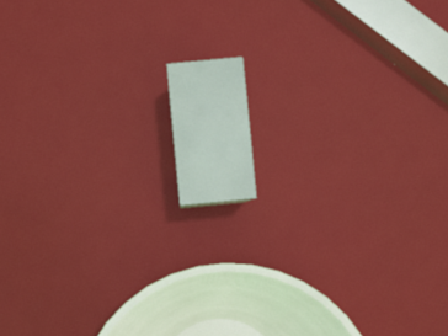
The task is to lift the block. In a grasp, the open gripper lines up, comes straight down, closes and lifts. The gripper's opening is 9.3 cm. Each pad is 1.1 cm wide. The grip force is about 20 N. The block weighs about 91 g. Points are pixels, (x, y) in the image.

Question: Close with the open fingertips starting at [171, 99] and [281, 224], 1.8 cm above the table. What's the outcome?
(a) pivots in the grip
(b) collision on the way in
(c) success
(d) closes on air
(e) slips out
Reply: b
